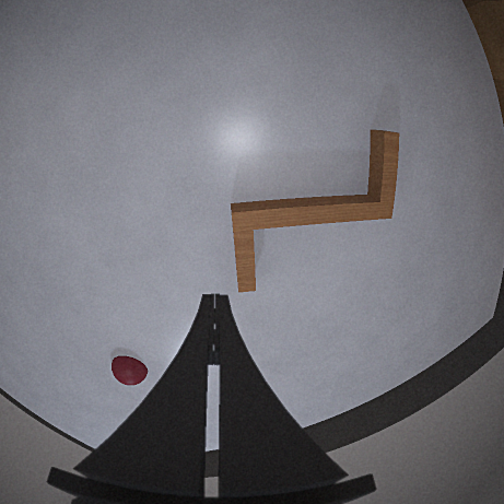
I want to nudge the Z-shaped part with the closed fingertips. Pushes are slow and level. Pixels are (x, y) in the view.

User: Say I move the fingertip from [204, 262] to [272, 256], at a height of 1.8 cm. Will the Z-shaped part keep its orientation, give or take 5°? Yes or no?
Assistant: No
